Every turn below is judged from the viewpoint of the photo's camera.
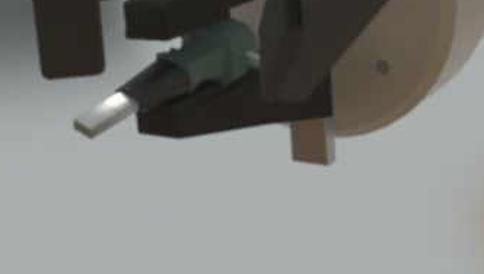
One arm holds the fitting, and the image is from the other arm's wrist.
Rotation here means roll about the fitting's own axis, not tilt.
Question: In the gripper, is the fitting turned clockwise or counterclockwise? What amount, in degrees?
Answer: 18.2° clockwise

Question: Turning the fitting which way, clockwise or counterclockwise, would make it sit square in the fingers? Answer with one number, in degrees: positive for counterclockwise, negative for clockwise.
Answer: 18.2
